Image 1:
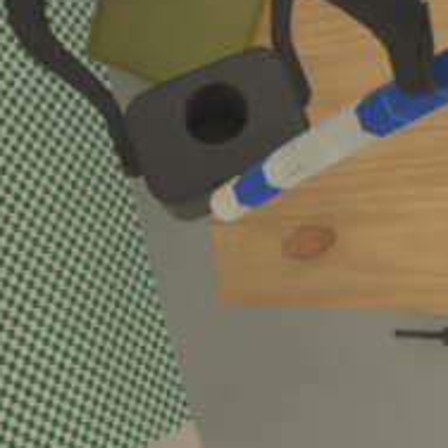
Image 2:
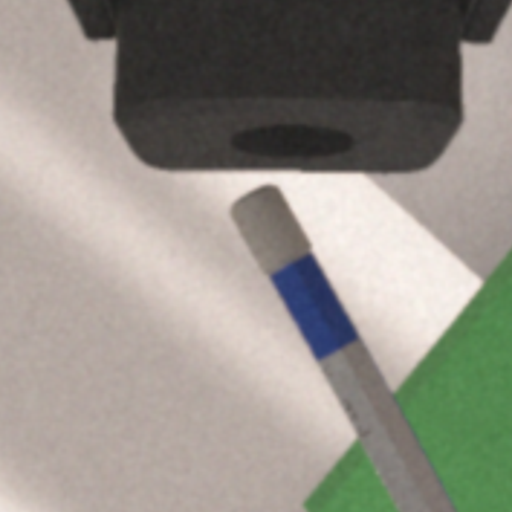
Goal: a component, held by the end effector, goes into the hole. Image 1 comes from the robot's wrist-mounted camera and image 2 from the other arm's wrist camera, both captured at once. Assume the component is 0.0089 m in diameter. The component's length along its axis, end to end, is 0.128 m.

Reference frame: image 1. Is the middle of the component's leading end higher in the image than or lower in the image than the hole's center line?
Lower

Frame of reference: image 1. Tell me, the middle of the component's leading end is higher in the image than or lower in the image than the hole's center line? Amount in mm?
24.7 mm lower

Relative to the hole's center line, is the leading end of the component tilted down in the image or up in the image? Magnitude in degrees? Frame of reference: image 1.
8 deg down

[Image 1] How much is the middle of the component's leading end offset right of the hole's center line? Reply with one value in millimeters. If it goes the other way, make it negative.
3.2

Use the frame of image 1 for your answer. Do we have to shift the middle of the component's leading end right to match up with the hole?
No

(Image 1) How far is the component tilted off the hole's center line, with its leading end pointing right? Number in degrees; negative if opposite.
-28

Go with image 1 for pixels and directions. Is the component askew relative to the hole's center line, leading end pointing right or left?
Left
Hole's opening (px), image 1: x=215, y=112
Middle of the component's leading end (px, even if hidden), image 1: x=225, y=205
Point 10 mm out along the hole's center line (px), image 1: x=213, y=102
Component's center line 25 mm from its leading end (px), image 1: x=272, y=175
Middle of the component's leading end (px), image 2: x=250, y=194
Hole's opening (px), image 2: x=293, y=142
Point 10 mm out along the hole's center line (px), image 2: x=292, y=215
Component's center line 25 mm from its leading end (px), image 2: x=329, y=333
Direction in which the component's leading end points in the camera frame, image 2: [-0.49, -0.87, -0.08]
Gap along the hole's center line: 1.9 mm
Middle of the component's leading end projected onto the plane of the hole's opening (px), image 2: x=250, y=183
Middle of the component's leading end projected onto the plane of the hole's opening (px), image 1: x=225, y=206

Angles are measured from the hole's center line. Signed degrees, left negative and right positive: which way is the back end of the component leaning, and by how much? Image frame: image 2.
+30°

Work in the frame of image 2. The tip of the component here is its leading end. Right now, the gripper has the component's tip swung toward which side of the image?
Left
